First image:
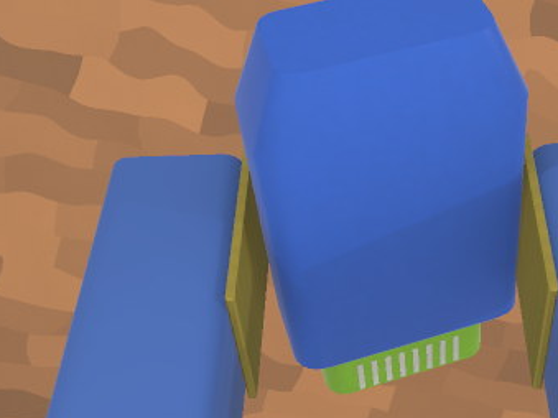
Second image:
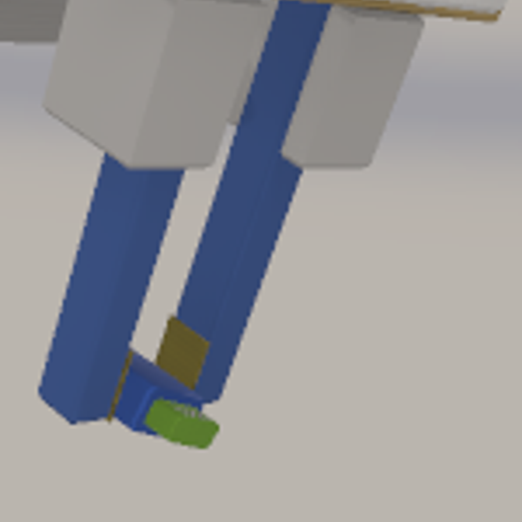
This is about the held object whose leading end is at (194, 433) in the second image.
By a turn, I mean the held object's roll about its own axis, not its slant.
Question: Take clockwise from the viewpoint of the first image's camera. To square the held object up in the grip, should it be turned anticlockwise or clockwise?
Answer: Clockwise

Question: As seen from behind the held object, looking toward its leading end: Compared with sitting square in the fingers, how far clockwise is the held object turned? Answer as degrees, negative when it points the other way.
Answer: -17
